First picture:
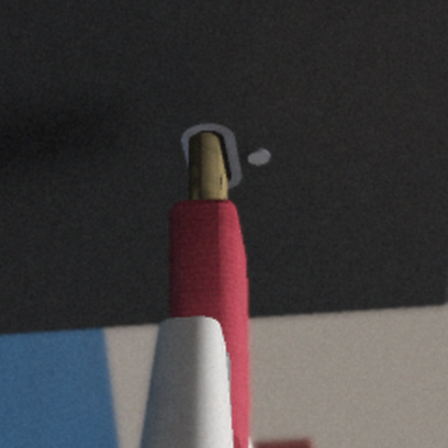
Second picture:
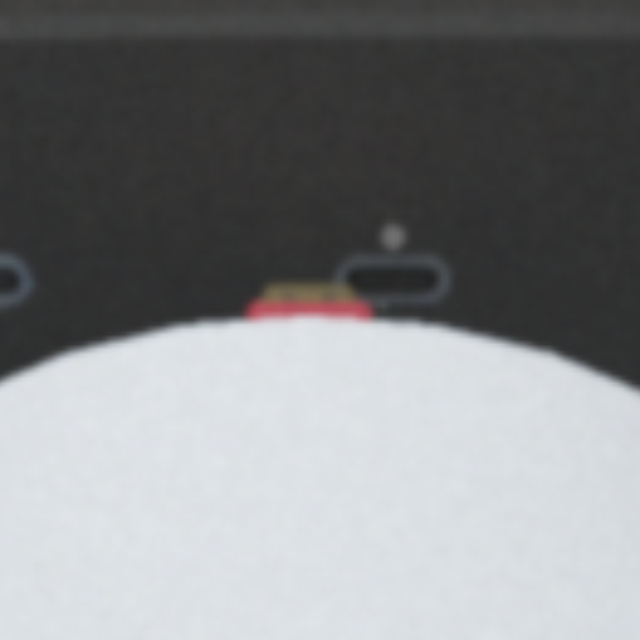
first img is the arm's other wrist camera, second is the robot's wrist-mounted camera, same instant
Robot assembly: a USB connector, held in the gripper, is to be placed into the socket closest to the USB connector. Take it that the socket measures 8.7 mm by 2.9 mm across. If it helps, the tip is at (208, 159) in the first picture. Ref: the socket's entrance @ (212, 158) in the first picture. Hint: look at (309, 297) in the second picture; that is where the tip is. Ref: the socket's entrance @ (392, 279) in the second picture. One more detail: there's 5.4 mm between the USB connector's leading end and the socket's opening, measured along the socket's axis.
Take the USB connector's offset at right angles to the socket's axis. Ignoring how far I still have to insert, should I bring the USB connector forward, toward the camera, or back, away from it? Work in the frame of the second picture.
I should bring it back.
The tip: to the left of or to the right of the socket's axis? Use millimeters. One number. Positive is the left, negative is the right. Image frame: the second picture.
7.6
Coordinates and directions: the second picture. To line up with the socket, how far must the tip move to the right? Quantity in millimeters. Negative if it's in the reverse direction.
7.6
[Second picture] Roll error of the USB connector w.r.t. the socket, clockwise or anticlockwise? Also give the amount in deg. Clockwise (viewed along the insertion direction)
0.3 degrees clockwise
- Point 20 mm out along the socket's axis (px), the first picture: (215, 356)
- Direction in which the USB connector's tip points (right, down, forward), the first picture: [-0.02, -0.93, 0.36]
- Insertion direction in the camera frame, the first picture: [-0.02, -0.93, 0.36]
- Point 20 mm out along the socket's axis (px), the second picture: (404, 372)
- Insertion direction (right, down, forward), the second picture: [0.00, -0.32, 0.95]
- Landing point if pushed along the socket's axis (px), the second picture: (309, 274)
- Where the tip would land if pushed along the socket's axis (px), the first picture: (207, 106)
